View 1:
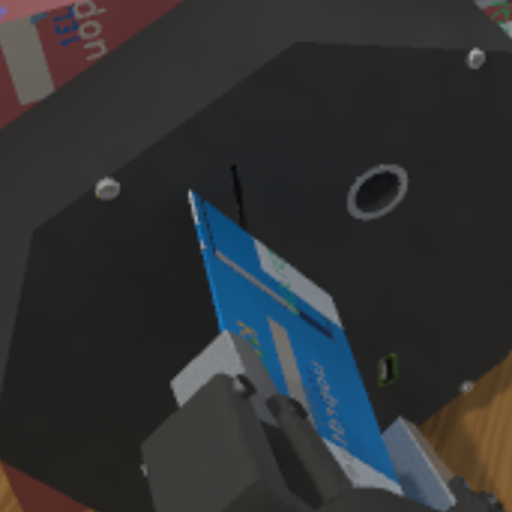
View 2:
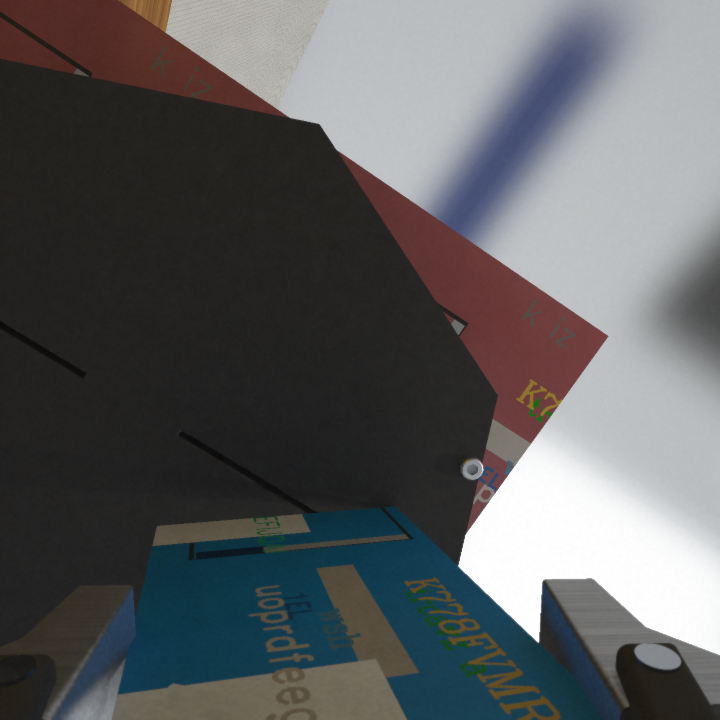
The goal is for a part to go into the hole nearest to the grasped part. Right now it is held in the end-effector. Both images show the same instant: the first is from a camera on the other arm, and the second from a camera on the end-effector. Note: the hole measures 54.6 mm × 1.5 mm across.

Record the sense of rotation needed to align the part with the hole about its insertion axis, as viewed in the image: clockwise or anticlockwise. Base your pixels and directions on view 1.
clockwise
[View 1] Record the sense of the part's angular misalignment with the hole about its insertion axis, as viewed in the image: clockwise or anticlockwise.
anticlockwise
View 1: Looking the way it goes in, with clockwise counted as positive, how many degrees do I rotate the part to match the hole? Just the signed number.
+33
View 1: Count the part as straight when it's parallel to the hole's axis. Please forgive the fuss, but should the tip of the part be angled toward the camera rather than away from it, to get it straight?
Yes
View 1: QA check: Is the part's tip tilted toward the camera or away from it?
The tip is tilted 9° away from the camera.
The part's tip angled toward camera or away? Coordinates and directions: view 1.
away
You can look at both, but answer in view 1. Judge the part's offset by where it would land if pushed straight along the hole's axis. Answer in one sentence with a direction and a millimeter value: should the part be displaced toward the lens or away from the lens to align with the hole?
It should be displaced 2 mm away from the lens.
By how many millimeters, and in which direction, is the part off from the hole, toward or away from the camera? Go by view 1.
2 mm toward the camera
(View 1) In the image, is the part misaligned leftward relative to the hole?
No
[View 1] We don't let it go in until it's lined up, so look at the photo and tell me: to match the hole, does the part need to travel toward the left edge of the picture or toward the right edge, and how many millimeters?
Toward the left edge, 3 mm
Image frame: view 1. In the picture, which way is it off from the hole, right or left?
right
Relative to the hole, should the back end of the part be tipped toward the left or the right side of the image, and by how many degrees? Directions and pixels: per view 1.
Toward the right side, 10 degrees
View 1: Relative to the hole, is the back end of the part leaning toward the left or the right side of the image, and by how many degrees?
Toward the left side, 10 degrees
